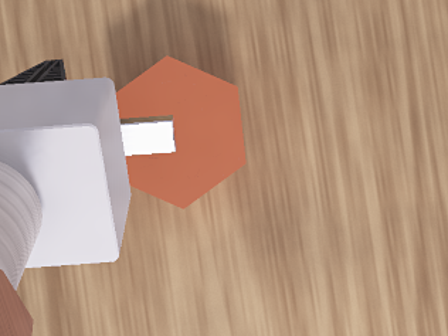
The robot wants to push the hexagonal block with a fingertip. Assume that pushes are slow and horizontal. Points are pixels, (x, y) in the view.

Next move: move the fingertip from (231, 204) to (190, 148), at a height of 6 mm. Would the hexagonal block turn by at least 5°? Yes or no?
No

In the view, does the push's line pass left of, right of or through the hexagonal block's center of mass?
Through it

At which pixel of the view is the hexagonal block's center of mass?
(178, 132)
